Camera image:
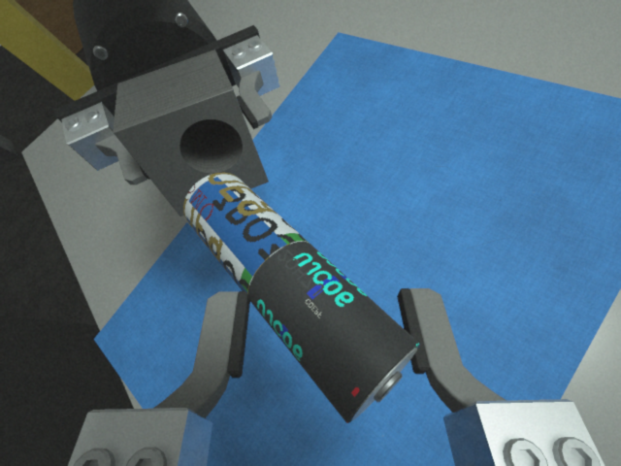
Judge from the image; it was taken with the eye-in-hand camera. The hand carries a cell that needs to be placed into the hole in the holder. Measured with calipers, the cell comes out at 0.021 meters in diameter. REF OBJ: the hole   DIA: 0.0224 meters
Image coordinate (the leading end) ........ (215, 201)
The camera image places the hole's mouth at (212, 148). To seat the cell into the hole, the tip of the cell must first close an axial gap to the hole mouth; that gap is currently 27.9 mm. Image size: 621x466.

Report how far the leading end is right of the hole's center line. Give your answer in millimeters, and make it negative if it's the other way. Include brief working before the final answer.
Leading end at (215, 201), hole at (212, 148)
Gap along the axis ≈ 27.9 mm
Pushed straight in, it lands at (203, 153)
Its miss has a component of 9.6 px left
Scale that way ≈ 2.78 px/mm
Offset = 9.6 / 2.78 = 3.5 mm
Answer: -3.5
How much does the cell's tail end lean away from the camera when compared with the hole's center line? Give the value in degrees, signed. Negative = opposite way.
-1
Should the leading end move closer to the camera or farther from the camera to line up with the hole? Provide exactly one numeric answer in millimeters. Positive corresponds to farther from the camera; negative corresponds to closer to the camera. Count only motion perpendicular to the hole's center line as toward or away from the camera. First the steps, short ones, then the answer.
Leading end at (215, 201), hole at (212, 148)
Gap along the axis ≈ 27.9 mm
Pushed straight in, it lands at (203, 153)
Its miss has a component of 4.1 px farther from the camera
Scale that way ≈ 2.4 px/mm
Offset = 4.1 / 2.4 = 1.7 mm
Answer: -1.7
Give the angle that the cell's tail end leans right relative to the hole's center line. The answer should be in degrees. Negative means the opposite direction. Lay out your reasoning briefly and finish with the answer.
Leading end at (215, 201)
50 mm back along its center line: (319, 313)
If it were straight, that would be at (251, 351)
The difference has a component of 75.7 px right
At about 4.51 px/mm, that's 75.7 / 4.51 = 16.8 mm
Its tail end leans asin(16.8 / 50) = 20° that way, so its leading end points left
Answer: 20
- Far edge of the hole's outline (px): (218, 172)
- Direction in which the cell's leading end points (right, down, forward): [-0.64, -0.57, 0.51]
